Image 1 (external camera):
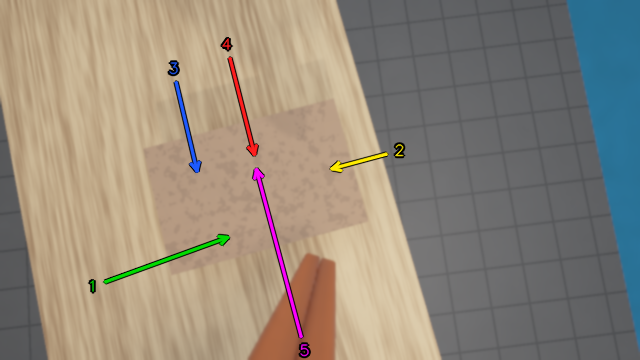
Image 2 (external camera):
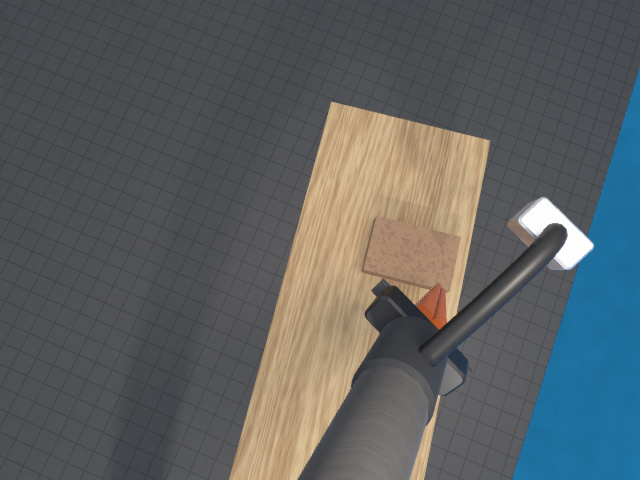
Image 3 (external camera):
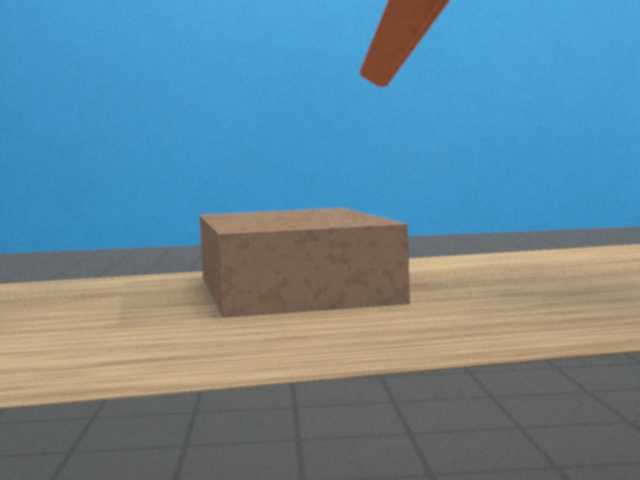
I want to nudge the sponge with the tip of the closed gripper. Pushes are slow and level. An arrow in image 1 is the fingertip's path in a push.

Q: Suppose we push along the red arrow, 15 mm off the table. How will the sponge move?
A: It slides along with almost no turn.
